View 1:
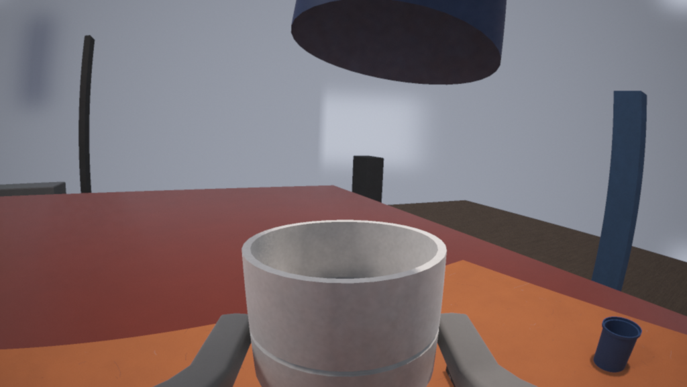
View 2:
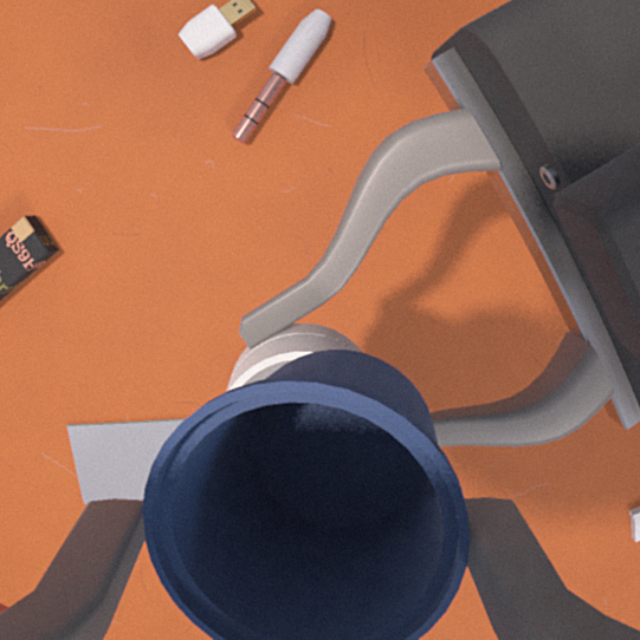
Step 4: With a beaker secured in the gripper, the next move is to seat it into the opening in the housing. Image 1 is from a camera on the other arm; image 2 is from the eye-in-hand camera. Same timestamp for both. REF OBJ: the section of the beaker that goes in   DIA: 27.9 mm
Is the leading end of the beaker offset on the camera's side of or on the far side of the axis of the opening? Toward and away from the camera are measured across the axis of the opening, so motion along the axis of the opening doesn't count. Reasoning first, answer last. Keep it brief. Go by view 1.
View 1: leading end at [394, 51], opening at [344, 243]
View 2: leading end at [338, 443], opening at [303, 434]
Let g be the gap along the axis, d the offset away from view 1's camera, and s the offset to the right in view 1
s ≈ 7.4 mm
In view 1 it looks 24.7 mm out along the axis: 0.96 g + 0.29 d - 0.02 s = 24.7
In view 2 it looks 5.0 mm across the axis (right is positive): -0.89 d - 0.46 s = 5.0
Solving: g = 28.7 mm, d = -9.4 mm
Answer: camera's side
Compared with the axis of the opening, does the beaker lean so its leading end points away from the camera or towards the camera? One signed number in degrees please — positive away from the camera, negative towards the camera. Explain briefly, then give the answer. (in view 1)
If it were straight, the beaker would be seen about 104° from end-on
It's seen about 111° from end-on
Its back end leans 111 - 104 = 7° away from the camera, so its leading end points towards the camera
Answer: -7
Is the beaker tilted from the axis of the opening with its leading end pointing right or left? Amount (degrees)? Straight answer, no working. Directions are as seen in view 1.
left, 10°
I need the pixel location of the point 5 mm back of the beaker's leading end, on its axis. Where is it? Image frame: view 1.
[399, 18]
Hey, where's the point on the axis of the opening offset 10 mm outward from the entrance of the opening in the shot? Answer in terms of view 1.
[344, 182]
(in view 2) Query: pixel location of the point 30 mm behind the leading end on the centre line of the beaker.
[300, 539]
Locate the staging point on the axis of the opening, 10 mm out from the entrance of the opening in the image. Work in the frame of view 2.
[303, 456]
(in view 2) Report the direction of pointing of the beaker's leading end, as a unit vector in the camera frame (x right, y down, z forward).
[0.21, -0.10, 0.97]
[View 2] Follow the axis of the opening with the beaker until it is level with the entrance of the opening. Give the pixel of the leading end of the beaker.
[329, 380]
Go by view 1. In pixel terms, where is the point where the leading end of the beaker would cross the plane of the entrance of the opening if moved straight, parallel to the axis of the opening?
[392, 263]
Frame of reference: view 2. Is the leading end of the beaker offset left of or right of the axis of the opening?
right
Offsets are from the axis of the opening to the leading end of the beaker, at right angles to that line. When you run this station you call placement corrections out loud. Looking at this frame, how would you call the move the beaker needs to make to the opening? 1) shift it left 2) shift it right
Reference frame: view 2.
1
